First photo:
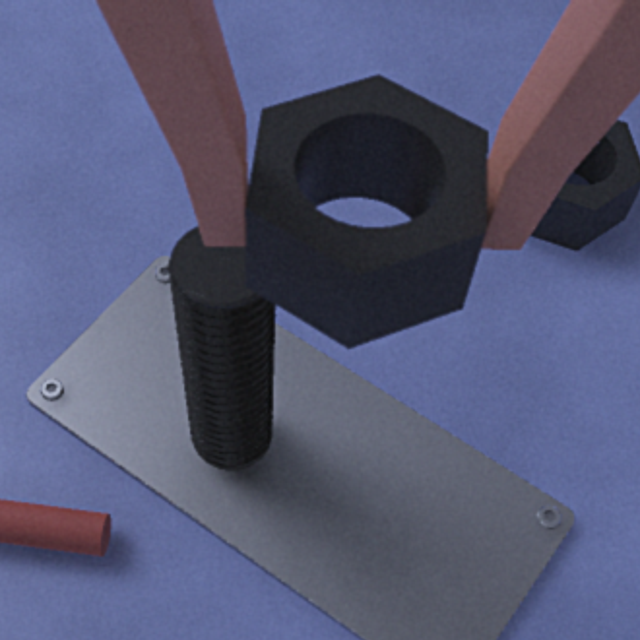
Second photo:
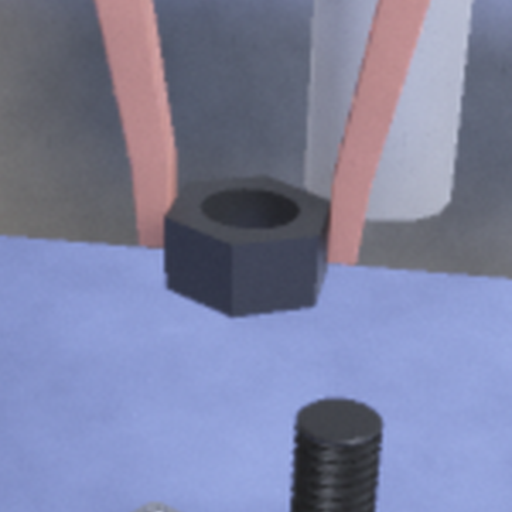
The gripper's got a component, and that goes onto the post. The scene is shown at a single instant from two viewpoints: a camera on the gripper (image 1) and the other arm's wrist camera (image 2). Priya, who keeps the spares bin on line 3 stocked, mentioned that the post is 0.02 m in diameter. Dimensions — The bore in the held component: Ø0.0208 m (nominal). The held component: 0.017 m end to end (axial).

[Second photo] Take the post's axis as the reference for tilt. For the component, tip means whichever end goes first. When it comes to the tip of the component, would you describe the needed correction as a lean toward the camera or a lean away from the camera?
Toward
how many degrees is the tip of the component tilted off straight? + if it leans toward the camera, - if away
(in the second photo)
-2°
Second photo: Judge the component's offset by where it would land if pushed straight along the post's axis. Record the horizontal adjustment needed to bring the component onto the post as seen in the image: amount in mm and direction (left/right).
21.3 mm right
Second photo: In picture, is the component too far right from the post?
No
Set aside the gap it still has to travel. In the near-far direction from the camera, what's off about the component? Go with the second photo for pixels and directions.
It's too far from the camera.
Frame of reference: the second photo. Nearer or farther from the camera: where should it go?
nearer
